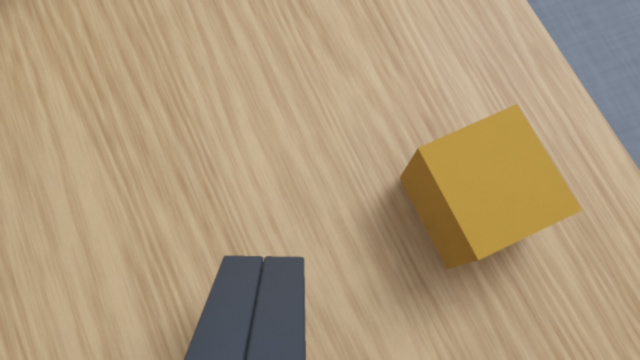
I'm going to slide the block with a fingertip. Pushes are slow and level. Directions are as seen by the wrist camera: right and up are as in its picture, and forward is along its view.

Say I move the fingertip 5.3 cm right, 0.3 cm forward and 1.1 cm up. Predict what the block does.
It slides, and turns counterclockwise by about 50° (seen from above).

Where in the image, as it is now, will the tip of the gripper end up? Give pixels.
[497, 243]

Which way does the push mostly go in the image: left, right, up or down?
right
